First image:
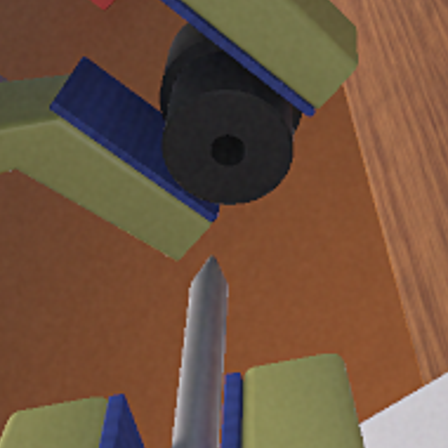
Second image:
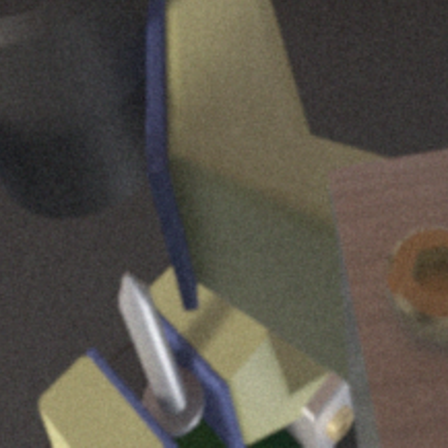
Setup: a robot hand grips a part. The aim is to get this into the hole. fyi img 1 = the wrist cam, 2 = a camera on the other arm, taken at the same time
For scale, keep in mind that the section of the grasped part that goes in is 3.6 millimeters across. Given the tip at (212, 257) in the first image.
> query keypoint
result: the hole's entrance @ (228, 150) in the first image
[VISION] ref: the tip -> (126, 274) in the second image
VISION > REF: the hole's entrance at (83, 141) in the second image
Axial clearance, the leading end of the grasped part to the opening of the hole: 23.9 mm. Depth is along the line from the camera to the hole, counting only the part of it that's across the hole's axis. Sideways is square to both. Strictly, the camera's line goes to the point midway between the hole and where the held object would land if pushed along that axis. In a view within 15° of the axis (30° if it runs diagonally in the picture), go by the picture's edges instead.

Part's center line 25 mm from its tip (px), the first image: (197, 428)
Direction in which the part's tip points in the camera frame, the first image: [-0.15, -0.51, 0.85]
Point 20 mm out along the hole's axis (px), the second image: (123, 250)
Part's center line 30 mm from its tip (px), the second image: (169, 389)
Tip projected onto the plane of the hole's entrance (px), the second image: (79, 147)
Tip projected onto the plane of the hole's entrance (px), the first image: (222, 149)
